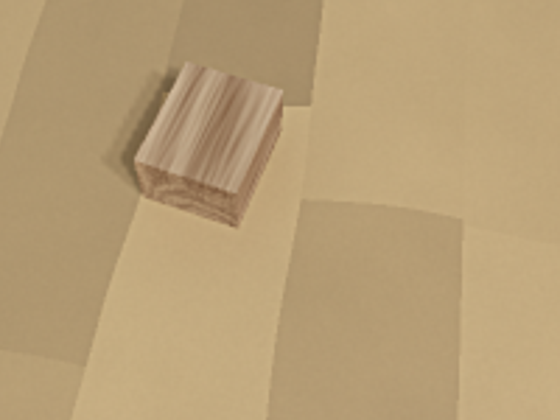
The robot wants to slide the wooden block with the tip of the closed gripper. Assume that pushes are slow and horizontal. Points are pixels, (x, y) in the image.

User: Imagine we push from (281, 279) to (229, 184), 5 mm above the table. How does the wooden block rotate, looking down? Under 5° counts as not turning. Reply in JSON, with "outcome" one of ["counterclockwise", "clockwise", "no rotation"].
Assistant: {"outcome": "clockwise"}
